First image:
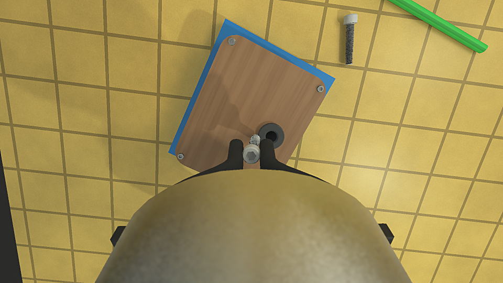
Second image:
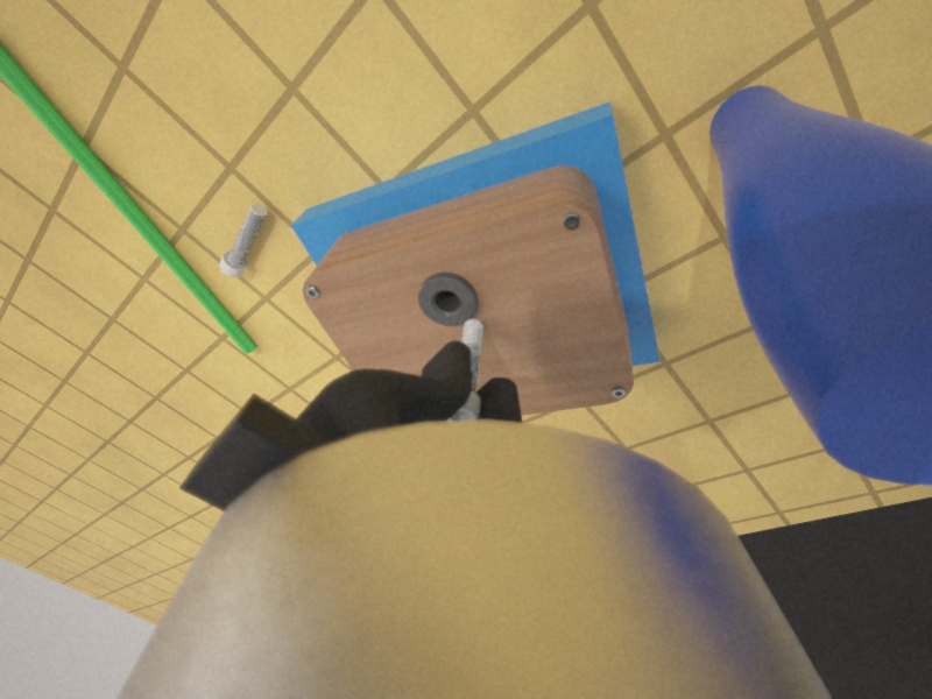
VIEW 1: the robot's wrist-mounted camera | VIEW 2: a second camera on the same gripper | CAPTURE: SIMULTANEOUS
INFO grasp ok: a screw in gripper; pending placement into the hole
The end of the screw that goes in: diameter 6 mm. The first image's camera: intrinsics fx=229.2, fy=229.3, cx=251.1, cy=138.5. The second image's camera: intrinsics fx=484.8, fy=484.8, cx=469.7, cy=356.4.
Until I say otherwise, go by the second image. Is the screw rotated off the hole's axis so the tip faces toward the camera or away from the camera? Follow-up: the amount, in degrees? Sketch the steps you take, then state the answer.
If it were straight, the screw would be seen about 39° from end-on
It's seen about 42° from end-on
Its back end leans 42 - 39 = 3° away from the camera, so its tip points toward the camera
So: 3 degrees toward

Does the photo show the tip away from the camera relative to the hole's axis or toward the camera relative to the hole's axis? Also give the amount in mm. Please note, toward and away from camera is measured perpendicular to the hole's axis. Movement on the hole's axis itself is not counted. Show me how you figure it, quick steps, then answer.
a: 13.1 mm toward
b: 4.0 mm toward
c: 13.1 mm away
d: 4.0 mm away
The second image: tip at (473, 326), hole at (446, 303)
The first image: tip at (255, 138), hole at (271, 136)
Let g be the gap along the axis, d the offset away from the second image's camera, and s the offset to the right in the second image
s ≈ 9.7 mm
In the second image it looks 3.5 mm out along the axis: 0.61 g + 0.79 d - 0.04 s = 3.5
In the first image it looks -2.2 mm out along the axis: 0.27 g - 0.95 d + 0.13 s = -2.2
Solving: g = 1.2 mm, d = 4.0 mm
So: d

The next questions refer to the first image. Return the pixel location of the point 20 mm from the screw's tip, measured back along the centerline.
(253, 147)

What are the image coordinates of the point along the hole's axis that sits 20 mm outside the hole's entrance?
(274, 145)

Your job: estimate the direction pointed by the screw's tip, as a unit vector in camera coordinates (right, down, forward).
[0.08, -0.26, 0.96]

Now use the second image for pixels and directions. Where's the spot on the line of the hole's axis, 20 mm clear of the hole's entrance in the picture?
(431, 347)

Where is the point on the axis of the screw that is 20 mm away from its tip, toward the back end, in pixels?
(466, 375)

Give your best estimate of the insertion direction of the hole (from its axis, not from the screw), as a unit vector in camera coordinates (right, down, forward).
[0.17, -0.66, 0.73]

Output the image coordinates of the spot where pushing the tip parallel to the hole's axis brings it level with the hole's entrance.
(474, 323)

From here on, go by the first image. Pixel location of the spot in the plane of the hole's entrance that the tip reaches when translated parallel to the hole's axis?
(255, 138)
